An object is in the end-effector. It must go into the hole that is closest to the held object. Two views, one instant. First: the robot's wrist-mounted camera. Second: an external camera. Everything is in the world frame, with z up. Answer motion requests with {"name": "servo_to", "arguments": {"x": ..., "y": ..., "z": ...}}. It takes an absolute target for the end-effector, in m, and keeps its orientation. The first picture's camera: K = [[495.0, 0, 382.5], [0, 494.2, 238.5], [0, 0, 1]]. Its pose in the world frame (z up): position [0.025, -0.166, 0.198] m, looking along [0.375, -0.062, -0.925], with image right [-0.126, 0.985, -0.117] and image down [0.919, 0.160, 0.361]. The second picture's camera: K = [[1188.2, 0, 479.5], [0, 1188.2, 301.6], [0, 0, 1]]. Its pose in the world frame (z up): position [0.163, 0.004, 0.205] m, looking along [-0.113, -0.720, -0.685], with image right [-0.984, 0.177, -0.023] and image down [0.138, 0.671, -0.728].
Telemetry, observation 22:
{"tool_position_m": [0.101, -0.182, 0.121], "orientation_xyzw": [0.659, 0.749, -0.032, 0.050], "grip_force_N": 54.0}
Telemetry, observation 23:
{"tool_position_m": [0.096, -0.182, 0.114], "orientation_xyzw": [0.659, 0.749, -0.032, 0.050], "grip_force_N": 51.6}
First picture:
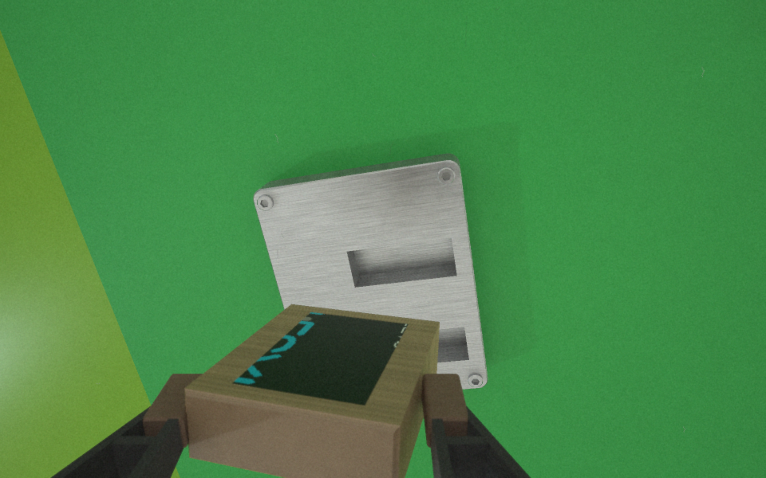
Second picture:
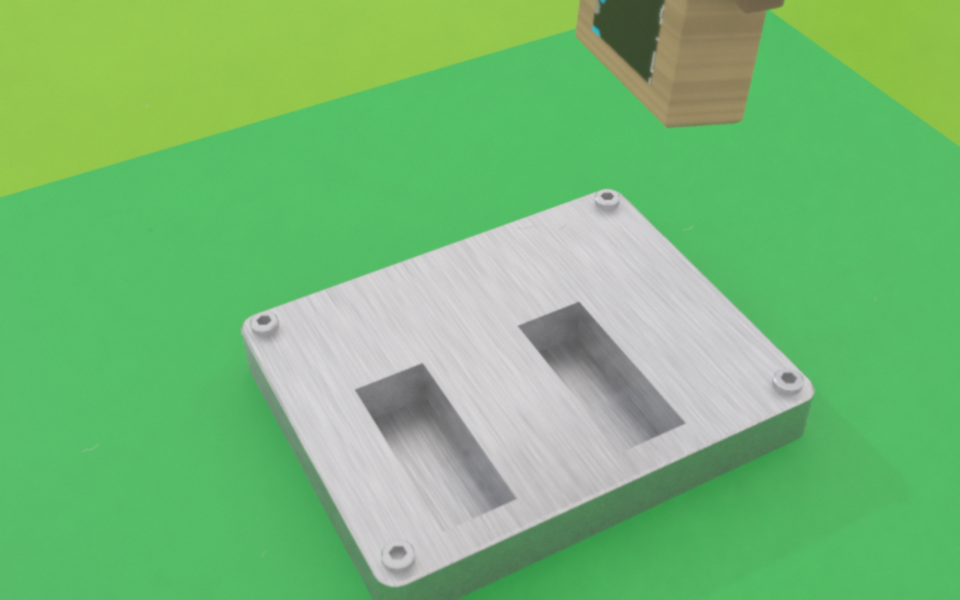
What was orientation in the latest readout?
[0.659, 0.749, -0.032, 0.050]

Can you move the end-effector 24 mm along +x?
{"name": "servo_to", "arguments": {"x": 0.120, "y": -0.182, "z": 0.114}}

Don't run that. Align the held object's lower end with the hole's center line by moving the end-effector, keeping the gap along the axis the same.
{"name": "servo_to", "arguments": {"x": 0.105, "y": -0.176, "z": 0.114}}

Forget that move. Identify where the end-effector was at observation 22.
[0.101, -0.182, 0.121]
